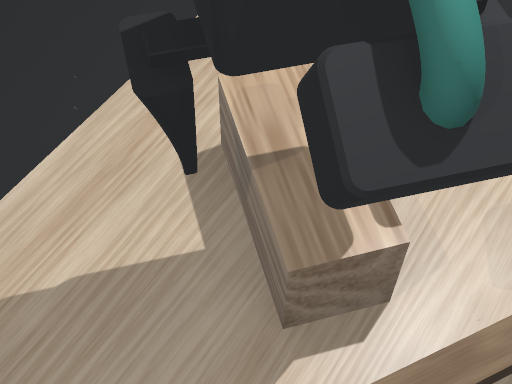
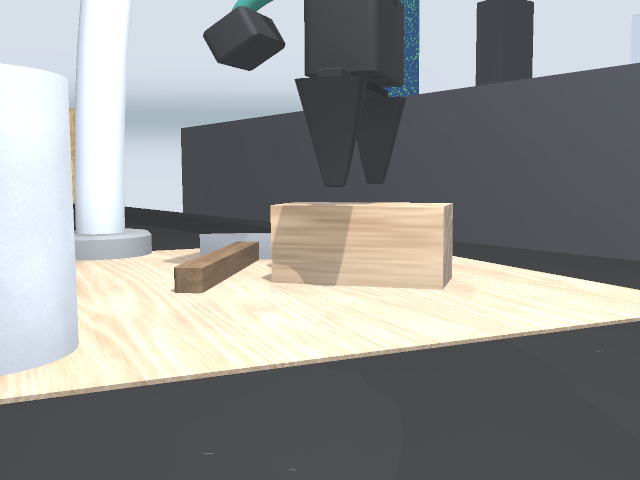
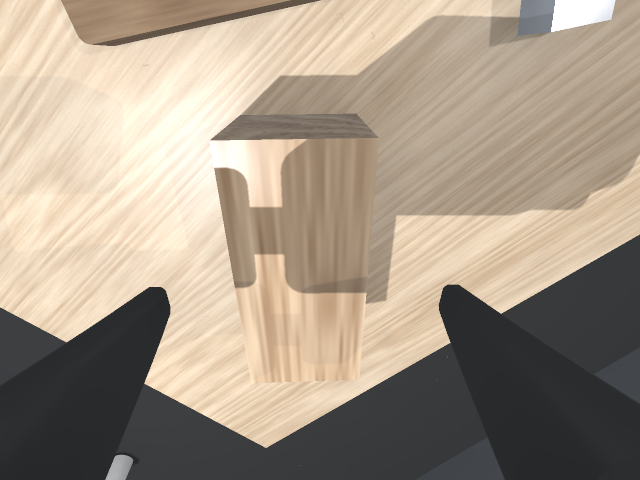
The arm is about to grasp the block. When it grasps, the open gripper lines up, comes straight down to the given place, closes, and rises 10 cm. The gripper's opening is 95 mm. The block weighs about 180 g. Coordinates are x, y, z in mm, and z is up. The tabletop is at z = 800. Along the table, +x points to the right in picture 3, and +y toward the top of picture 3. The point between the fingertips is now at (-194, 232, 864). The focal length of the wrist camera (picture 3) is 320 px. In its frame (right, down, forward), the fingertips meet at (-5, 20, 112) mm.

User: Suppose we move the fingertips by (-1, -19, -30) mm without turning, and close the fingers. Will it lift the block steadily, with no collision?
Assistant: Yes
